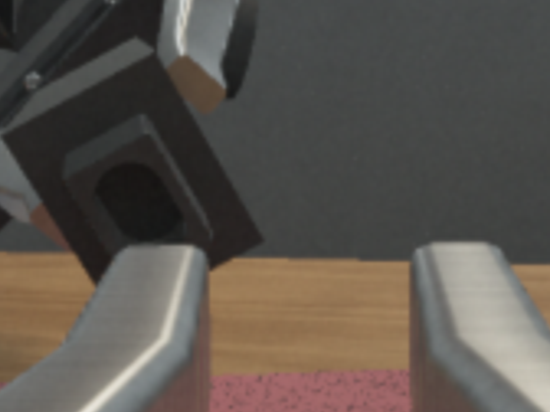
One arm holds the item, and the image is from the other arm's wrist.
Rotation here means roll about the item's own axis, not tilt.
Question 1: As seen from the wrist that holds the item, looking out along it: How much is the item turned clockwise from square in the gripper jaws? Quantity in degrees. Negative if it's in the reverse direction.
-18
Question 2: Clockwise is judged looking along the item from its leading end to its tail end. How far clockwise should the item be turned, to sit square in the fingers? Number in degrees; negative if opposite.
-18
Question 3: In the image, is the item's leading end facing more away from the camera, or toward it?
toward
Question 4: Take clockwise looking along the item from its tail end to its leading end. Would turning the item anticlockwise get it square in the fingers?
no
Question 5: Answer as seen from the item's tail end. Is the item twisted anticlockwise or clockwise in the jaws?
anticlockwise
